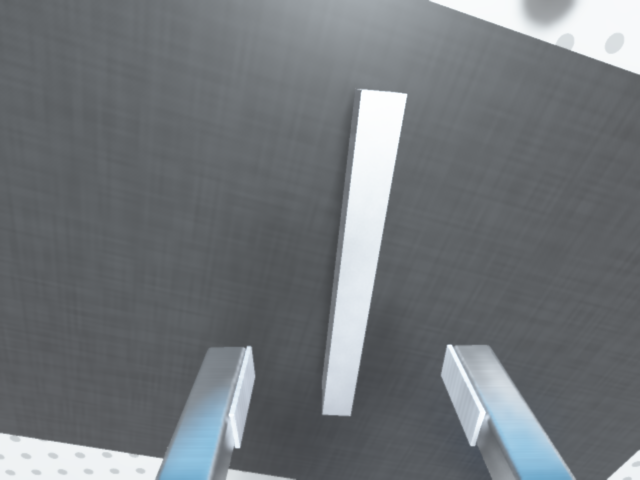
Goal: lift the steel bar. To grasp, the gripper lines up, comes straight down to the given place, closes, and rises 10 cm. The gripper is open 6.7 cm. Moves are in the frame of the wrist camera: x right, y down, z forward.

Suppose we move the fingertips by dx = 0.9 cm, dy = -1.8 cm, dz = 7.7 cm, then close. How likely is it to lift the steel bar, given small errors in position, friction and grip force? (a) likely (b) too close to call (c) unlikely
a
